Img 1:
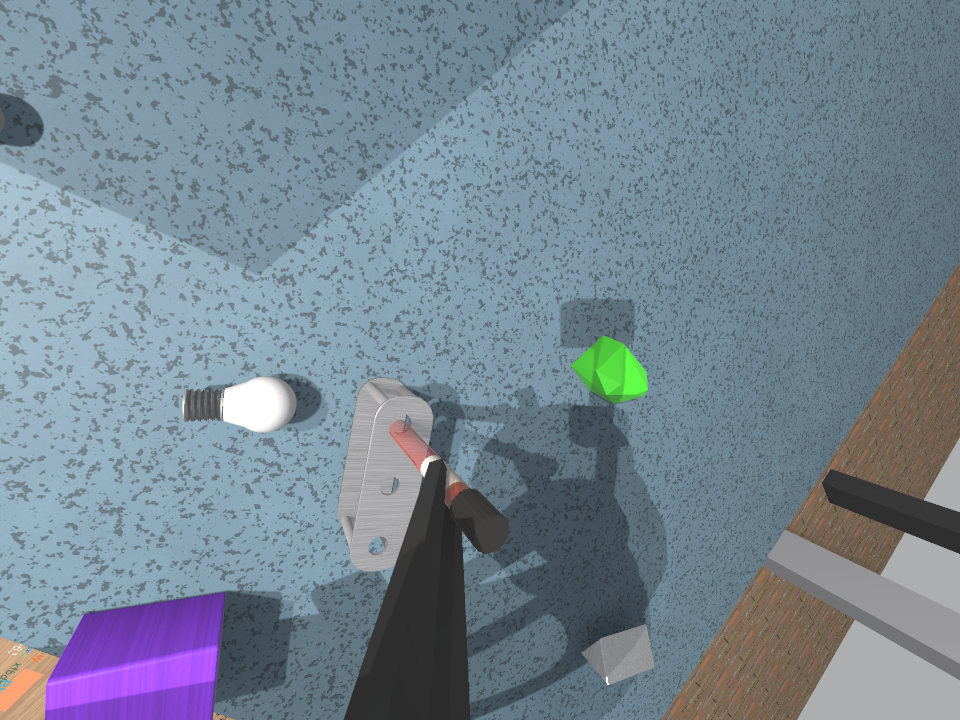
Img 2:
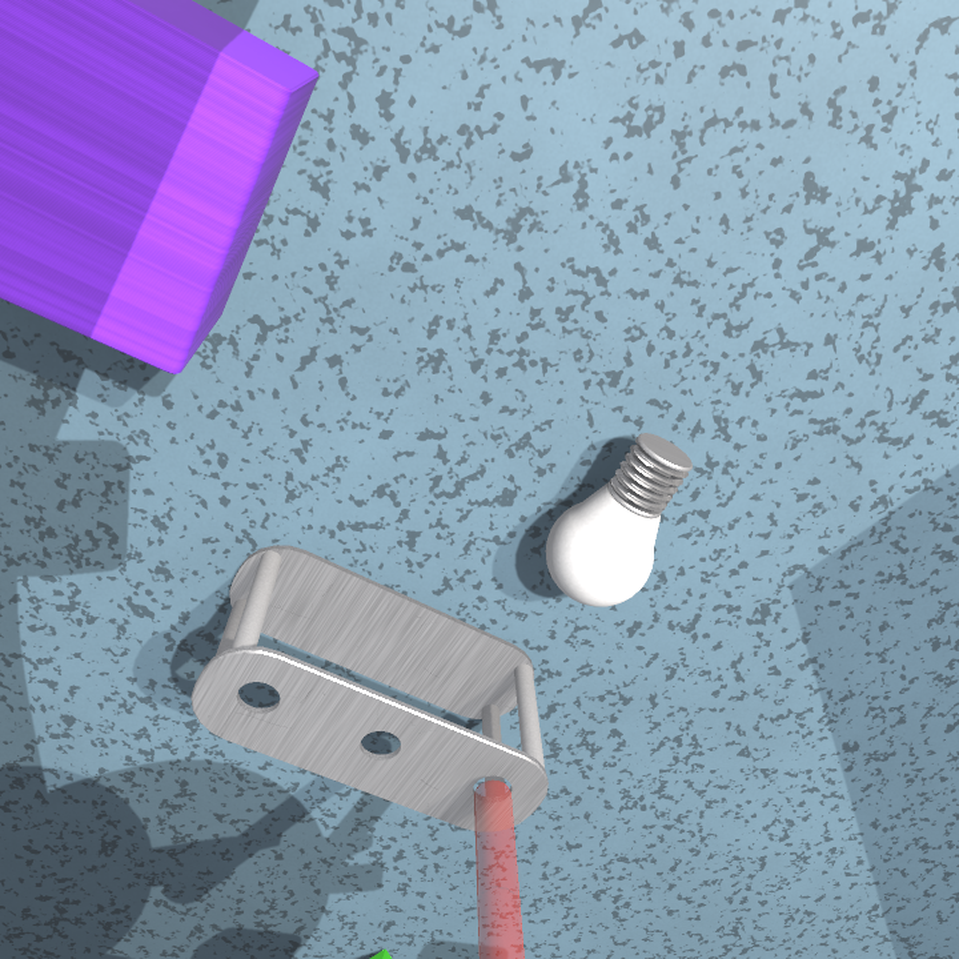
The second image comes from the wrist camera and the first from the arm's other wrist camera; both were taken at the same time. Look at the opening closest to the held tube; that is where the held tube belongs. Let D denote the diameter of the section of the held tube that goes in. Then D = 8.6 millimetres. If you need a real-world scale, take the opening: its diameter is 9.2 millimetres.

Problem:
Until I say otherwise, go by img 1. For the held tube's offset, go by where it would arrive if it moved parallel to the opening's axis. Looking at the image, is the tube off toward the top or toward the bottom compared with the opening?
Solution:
It's off toward the bottom of the image.
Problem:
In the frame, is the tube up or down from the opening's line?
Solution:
It's down from the line in the frame.
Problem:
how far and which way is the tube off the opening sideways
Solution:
2.3 mm left
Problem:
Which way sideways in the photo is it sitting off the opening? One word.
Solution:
left
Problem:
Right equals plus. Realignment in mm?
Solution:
2.3 mm
